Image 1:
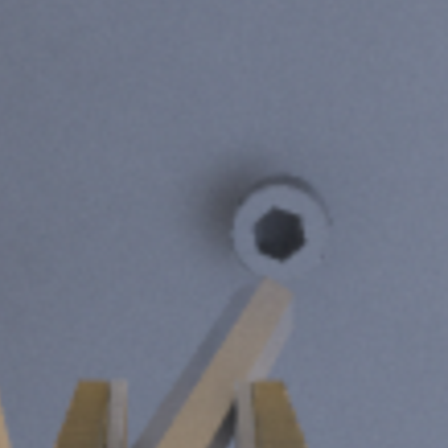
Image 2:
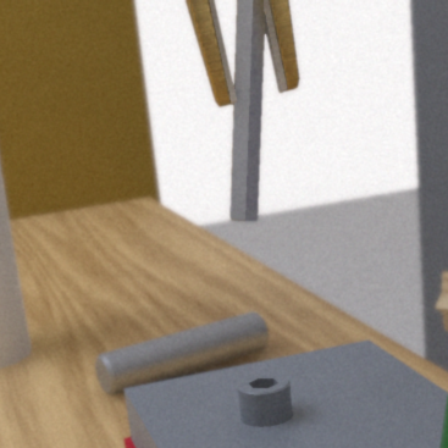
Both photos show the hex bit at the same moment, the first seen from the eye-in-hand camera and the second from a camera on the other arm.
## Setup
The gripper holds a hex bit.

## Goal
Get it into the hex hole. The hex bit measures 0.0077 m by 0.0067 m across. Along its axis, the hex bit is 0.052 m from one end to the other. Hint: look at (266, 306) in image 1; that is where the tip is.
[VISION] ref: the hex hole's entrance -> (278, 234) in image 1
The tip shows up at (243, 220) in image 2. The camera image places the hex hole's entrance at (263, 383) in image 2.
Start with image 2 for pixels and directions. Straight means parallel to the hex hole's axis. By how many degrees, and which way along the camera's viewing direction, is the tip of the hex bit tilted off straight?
8° toward the camera
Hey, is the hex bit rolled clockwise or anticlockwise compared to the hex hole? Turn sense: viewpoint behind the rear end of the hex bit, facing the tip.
Clockwise
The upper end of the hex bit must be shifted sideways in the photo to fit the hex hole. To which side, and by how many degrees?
Left, 8°
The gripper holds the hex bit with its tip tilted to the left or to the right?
The tip is tilted to the left.
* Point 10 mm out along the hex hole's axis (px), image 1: (275, 248)
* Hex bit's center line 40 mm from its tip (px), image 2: (249, 51)
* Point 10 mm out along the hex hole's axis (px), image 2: (259, 346)
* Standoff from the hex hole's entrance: 42.9 mm
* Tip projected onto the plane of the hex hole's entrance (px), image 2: (260, 383)
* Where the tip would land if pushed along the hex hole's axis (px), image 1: (284, 235)
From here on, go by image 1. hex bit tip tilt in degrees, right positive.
9
